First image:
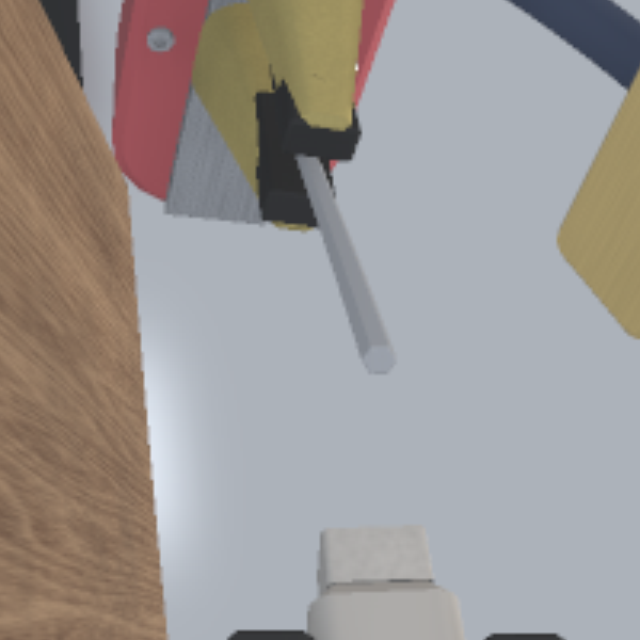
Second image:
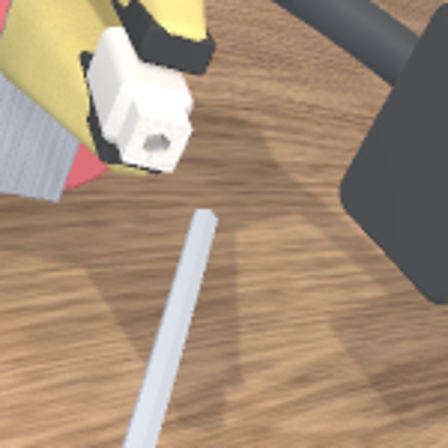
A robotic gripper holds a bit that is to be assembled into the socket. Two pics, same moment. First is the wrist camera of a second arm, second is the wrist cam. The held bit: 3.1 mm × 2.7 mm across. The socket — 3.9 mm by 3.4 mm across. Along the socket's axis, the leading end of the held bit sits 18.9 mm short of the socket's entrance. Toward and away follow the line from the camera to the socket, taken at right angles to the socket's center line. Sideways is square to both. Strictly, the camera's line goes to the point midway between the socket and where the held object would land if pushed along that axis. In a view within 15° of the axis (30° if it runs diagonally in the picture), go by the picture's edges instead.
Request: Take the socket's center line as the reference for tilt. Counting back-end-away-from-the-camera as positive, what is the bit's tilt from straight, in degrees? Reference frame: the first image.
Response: 21.0 degrees
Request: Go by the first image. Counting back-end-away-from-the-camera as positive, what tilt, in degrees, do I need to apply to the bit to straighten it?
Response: -21.0 degrees
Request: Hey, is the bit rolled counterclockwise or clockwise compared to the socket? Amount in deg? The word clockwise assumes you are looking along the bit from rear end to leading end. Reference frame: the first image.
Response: Can't tell exactly from this view: probably between 7.0 deg clockwise and 25.0 deg counterclockwise. I'd look again from closer, or from another side.
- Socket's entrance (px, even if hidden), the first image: (369, 553)
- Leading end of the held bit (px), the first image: (379, 361)
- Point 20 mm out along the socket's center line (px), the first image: (342, 362)
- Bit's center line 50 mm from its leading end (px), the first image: (320, 192)
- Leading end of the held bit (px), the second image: (204, 218)
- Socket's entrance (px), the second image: (156, 144)
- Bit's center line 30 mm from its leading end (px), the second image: (160, 373)
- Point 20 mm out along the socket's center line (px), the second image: (187, 240)
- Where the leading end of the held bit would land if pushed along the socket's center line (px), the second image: (174, 129)
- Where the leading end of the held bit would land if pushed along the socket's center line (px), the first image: (410, 542)
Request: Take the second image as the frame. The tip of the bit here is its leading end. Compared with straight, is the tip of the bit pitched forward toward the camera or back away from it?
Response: The tip is pitched back away from the camera.
